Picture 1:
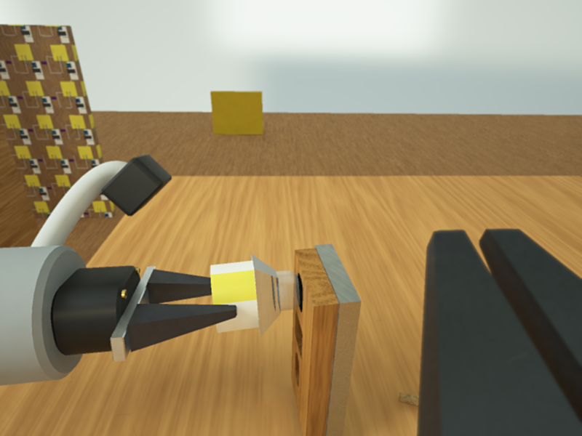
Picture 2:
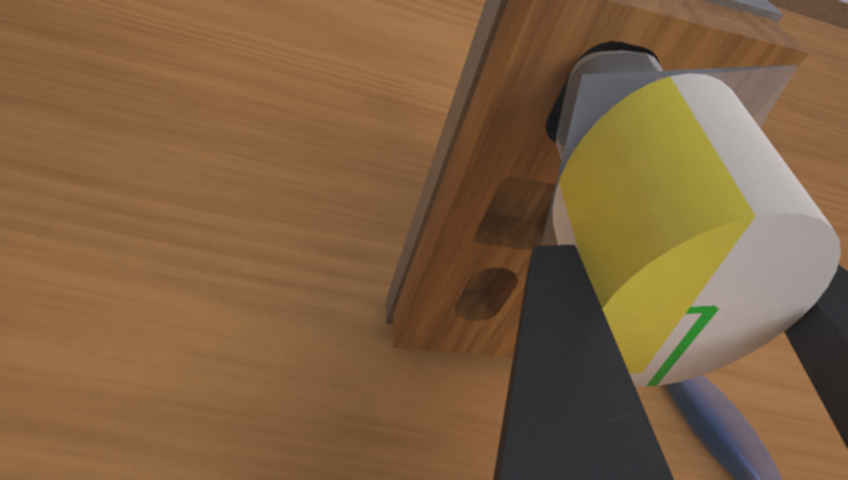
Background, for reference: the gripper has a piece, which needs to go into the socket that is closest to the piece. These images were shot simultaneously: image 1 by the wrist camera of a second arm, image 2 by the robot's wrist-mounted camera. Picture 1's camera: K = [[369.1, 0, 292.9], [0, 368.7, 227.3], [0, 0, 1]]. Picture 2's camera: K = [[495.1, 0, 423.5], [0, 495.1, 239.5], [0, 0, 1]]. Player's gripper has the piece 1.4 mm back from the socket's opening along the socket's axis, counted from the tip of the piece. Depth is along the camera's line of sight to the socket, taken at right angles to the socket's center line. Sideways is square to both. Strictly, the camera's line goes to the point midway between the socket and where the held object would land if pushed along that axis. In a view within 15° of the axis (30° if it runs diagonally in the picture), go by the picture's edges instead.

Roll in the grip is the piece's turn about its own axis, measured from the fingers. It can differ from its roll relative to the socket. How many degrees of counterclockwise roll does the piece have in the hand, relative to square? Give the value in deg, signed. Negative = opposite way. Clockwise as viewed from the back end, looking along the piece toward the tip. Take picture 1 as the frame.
3
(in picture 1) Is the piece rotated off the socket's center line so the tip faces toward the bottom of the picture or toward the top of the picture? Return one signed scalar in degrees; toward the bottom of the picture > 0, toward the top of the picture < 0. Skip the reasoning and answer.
-1
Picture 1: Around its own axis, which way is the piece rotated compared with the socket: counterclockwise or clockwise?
counterclockwise
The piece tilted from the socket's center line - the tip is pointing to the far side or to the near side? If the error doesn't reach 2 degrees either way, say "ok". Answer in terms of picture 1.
ok
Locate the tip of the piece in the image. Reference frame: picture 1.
(297,289)
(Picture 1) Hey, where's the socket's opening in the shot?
(300,292)
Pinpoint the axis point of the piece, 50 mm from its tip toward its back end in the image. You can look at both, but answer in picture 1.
(217,298)
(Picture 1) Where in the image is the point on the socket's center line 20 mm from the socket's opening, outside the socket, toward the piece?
(268,295)
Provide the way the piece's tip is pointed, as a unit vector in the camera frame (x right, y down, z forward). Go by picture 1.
[0.98, -0.10, 0.14]
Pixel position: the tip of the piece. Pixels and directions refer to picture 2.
(599,95)
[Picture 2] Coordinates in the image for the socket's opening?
(599,100)
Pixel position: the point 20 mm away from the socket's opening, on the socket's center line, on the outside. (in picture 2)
(630,163)
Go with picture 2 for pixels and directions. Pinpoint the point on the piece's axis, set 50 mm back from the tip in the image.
(691,309)
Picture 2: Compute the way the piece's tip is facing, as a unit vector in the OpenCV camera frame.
[-0.03, -0.77, 0.64]
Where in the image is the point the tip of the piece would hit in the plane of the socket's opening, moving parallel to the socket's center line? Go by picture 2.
(597,91)
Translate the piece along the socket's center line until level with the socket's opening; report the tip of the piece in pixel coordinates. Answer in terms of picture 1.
(299,288)
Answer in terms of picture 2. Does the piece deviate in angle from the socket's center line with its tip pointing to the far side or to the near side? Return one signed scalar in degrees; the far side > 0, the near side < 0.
-1
